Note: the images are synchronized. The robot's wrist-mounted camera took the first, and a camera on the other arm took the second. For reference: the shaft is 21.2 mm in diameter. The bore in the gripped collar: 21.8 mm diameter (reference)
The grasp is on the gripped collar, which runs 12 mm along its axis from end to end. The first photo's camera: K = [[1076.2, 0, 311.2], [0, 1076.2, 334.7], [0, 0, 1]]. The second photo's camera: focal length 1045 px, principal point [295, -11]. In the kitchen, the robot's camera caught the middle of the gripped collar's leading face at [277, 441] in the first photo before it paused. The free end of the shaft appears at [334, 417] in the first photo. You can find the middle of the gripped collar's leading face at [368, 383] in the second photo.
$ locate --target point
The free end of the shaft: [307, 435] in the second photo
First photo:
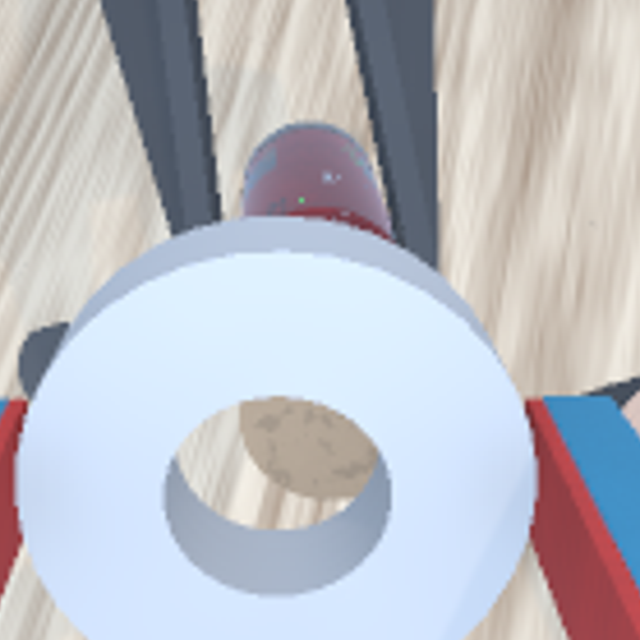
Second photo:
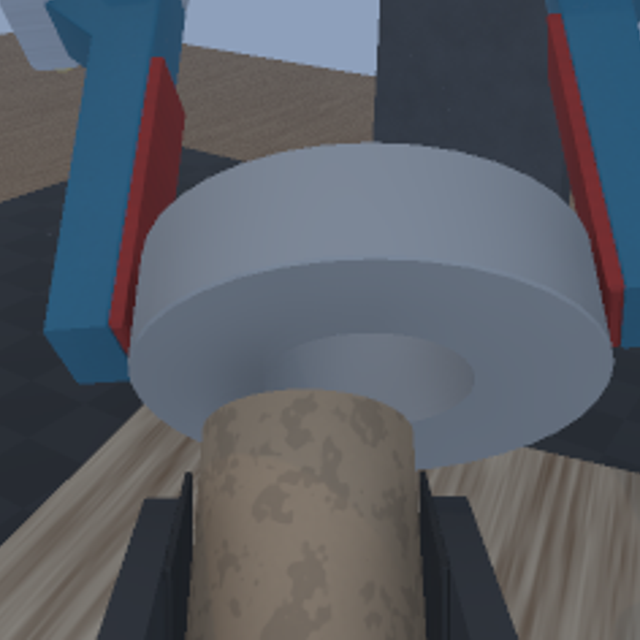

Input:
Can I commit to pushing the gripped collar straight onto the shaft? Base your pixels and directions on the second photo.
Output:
Not yet. Move the gripped collar 6.3 mm to the left and 0.6 mm further from the camera. Then slide it straight on.
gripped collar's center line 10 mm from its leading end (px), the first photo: [278, 488]
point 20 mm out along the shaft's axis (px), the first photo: [345, 513]
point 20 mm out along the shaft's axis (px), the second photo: [308, 259]
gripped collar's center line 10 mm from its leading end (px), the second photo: [365, 294]
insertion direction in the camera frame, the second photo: [-0.02, 0.70, -0.71]
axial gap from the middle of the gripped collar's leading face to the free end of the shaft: 5.2 mm
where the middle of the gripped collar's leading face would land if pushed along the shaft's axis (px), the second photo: [370, 433]
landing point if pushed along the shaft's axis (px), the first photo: [277, 419]
